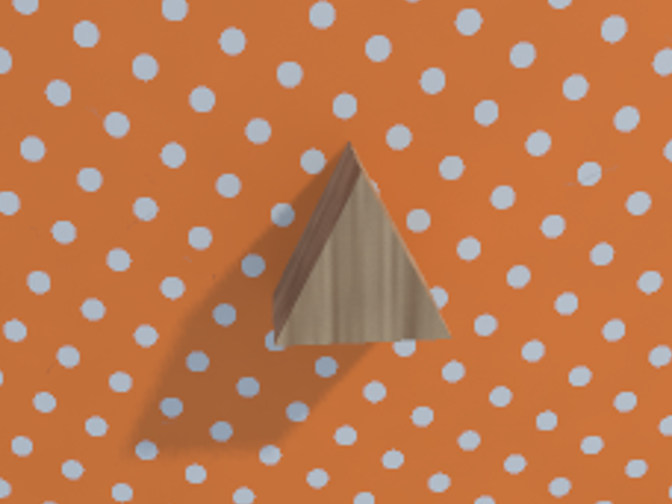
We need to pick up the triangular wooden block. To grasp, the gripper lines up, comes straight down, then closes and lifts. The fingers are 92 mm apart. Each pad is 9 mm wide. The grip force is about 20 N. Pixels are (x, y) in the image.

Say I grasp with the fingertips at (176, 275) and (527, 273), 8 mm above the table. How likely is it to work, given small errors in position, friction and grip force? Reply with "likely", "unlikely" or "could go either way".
could go either way
